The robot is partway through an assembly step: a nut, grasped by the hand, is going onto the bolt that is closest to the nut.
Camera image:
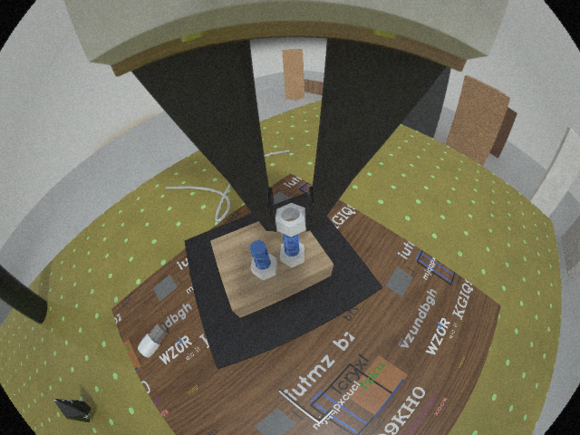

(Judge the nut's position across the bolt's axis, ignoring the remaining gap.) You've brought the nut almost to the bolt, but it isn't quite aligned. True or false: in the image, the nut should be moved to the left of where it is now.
True
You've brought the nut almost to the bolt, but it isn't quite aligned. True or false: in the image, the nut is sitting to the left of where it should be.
False
